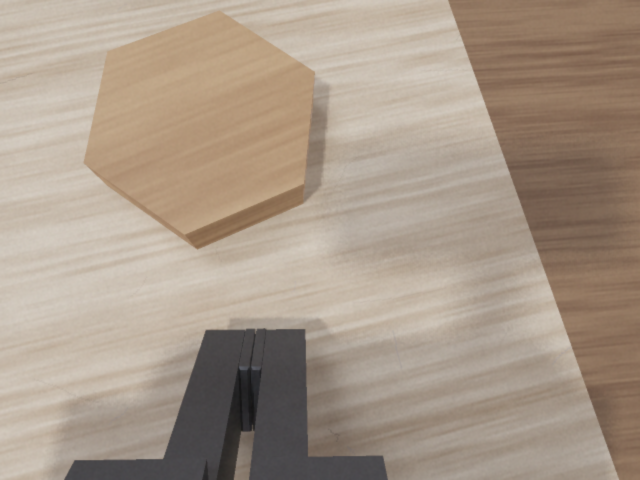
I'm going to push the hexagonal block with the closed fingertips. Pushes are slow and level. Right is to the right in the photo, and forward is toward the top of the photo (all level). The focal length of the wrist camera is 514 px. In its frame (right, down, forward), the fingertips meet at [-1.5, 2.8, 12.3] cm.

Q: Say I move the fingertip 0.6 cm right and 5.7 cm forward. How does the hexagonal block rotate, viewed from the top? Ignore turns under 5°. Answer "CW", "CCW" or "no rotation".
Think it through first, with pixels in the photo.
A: The push goes from [257, 357] to [287, 137].
In the photo, it goes mostly up.
The center of mass is at [208, 129].
The push's line passes right of the center of mass.
Pushing up, right of the center of mass, turns it counterclockwise.
Answer: CCW
